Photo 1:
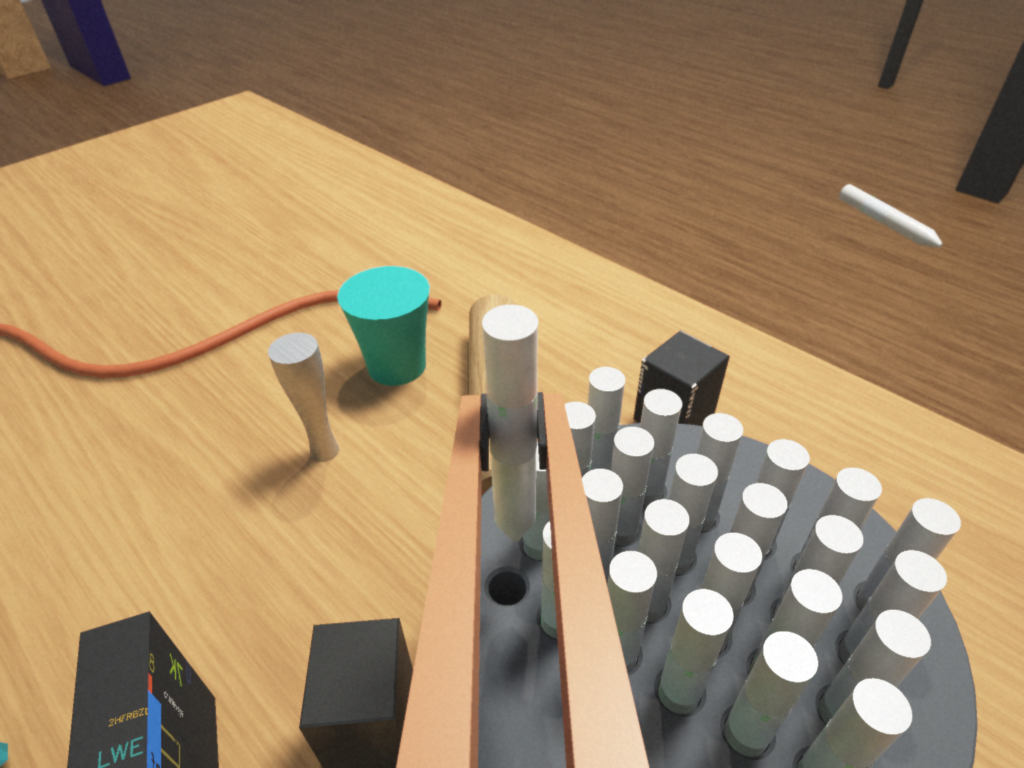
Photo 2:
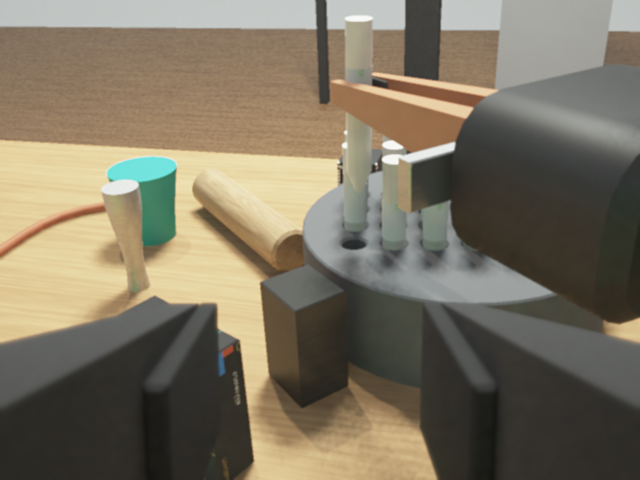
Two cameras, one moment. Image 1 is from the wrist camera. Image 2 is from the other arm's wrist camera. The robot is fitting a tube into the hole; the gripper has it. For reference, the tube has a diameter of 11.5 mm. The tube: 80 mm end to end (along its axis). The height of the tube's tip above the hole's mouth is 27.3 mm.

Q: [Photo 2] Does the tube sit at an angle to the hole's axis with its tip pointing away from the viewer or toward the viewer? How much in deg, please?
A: Away, 1 degree
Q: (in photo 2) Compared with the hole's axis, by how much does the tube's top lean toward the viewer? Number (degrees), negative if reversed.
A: +1
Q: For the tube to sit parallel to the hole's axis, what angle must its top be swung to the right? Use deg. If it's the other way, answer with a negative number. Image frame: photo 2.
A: -1
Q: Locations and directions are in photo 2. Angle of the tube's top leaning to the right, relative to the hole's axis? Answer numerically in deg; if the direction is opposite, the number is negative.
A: +1
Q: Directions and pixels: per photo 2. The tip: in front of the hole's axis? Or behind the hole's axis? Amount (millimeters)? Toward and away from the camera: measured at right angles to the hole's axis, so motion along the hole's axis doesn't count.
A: Behind, 1.2 mm
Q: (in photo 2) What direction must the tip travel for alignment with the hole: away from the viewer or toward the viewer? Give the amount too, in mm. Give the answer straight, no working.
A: Toward, 1.2 mm
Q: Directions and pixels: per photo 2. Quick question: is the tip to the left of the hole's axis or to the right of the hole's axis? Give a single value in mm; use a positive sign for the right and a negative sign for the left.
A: +2.8
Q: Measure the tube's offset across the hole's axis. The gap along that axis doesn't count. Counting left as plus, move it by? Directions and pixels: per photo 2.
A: 2.8 mm
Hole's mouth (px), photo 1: [507, 586]
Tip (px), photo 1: [515, 537]
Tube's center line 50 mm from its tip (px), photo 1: [512, 419]
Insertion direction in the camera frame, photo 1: [0.02, 0.73, 0.69]
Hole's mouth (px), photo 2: [354, 243]
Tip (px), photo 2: [358, 191]
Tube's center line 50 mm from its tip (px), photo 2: [358, 87]
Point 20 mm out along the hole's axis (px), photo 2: [353, 206]
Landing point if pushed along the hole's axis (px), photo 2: [359, 241]
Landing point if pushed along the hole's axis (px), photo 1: [516, 587]
